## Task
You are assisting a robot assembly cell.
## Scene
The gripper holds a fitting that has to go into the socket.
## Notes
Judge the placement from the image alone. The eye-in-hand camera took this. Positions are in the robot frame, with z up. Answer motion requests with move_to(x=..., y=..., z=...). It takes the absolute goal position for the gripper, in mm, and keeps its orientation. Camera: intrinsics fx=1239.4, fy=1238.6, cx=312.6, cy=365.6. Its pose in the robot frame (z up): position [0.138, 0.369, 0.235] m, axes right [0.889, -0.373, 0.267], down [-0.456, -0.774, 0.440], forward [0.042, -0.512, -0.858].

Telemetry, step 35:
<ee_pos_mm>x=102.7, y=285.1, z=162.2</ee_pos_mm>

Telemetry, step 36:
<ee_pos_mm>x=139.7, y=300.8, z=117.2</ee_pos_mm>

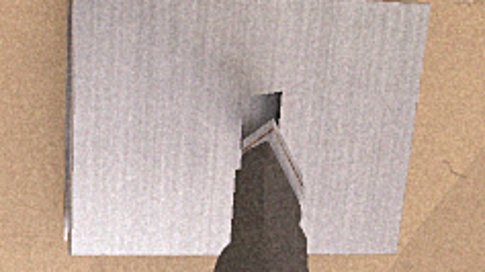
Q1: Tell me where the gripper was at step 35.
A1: x=102.7, y=285.1, z=162.2

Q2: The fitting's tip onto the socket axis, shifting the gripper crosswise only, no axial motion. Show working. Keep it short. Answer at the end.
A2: Now at x=139.7, y=300.8, z=117.2
Move by x=1.4, y=1.8, z=0.0
x: 139.7 + 1.4 = 141.1
y: 300.8 + 1.8 = 302.6
z: 117.2 + 0.0 = 117.2
Answer: move_to(x=141.1, y=302.6, z=117.2)
